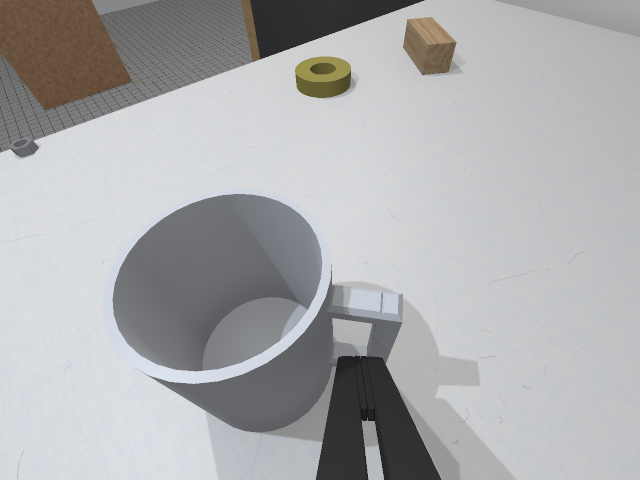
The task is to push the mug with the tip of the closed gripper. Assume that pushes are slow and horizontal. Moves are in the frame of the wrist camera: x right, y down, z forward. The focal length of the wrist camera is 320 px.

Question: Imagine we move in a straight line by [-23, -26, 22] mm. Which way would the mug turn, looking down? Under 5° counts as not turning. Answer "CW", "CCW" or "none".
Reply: CCW

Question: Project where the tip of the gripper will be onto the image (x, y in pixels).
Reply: [305, 288]

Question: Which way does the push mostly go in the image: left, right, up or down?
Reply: up

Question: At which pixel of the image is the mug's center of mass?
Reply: [263, 328]

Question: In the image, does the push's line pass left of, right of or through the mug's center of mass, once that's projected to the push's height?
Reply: Right of it

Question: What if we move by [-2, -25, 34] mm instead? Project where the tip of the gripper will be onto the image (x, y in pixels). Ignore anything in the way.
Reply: [347, 287]
